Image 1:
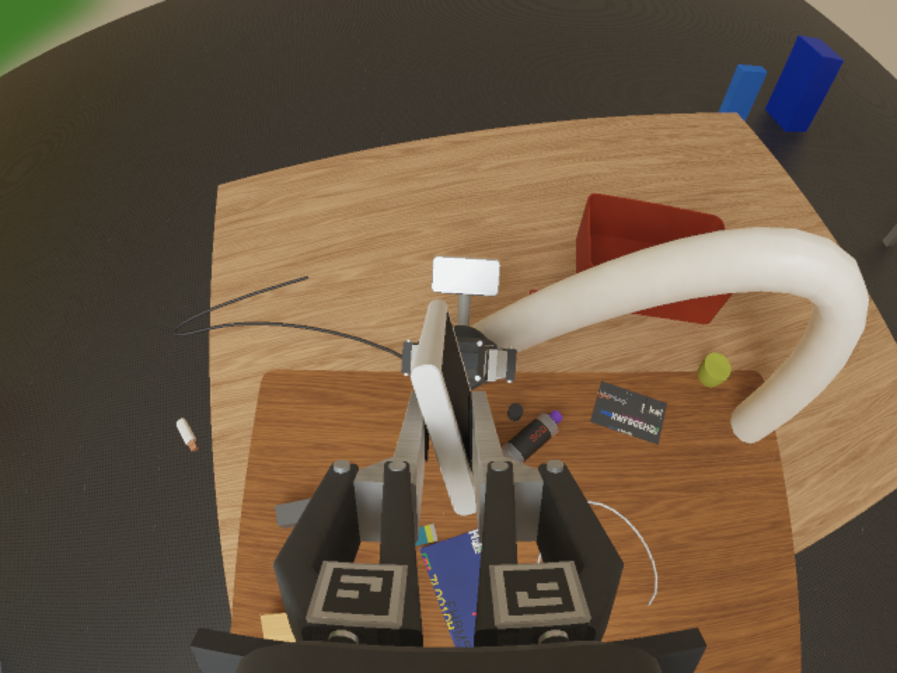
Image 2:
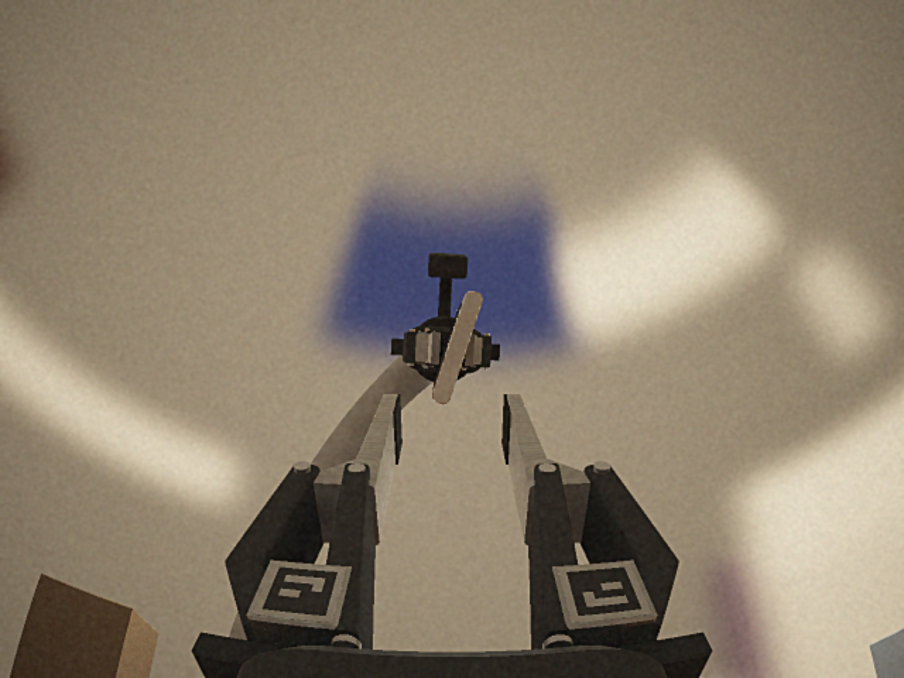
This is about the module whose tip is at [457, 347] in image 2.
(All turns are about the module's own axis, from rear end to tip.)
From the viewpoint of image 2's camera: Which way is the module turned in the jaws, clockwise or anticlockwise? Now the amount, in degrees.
Clockwise, 15°

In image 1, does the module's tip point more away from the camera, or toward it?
Away

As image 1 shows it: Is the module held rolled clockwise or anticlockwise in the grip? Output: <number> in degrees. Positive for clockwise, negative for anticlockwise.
-15

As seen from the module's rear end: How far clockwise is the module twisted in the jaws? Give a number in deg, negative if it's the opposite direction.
-15

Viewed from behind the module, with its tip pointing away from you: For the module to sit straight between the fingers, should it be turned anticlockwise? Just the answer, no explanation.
No
